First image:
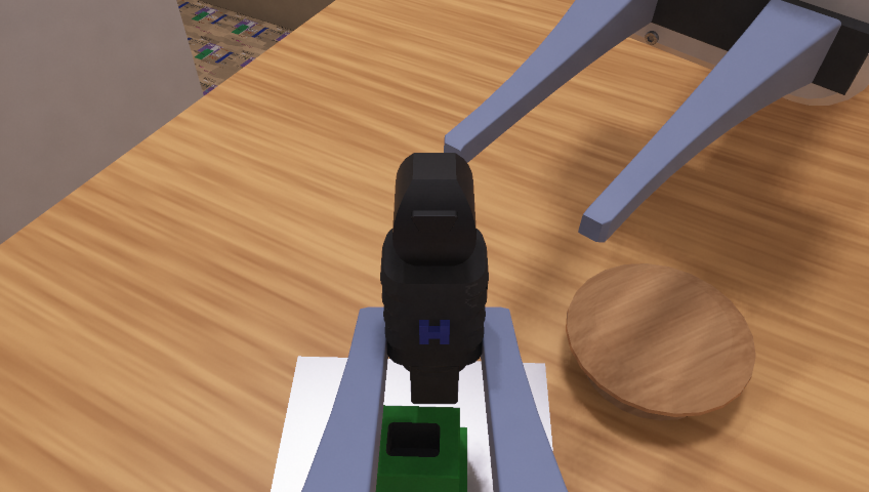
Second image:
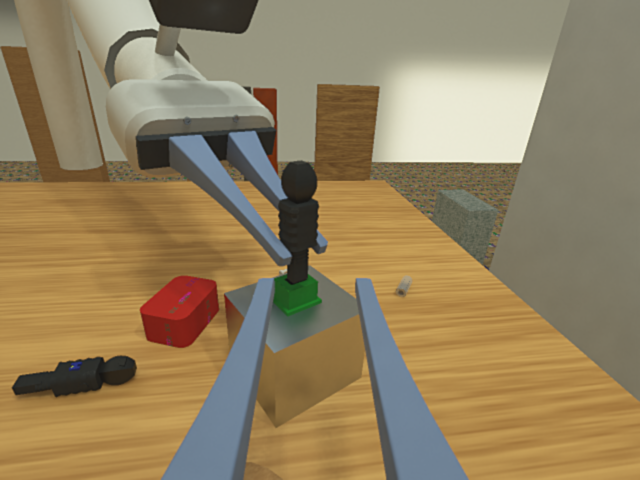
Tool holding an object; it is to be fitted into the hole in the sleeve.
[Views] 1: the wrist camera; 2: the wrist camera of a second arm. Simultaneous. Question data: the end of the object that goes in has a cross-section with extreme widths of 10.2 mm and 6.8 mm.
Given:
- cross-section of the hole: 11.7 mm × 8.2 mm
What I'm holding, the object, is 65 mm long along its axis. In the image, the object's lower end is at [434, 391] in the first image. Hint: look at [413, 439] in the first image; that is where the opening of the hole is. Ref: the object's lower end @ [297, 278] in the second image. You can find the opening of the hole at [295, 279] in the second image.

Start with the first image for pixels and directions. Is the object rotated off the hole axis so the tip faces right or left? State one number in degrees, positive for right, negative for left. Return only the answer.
0
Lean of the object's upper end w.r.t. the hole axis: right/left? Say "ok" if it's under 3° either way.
ok
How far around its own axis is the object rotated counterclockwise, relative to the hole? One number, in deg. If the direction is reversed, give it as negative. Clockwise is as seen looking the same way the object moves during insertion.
+2
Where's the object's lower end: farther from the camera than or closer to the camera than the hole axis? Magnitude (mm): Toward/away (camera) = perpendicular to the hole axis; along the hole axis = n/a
farther, 8.0 mm
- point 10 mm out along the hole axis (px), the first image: [412, 416]
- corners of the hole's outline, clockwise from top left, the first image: [388, 421], [440, 423], [439, 457], [385, 455]
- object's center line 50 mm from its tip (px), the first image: [434, 234]
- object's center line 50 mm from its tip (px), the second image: [298, 192]
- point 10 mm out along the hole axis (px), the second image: [296, 264]
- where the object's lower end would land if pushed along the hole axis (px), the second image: [297, 288]
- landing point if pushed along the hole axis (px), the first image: [434, 406]
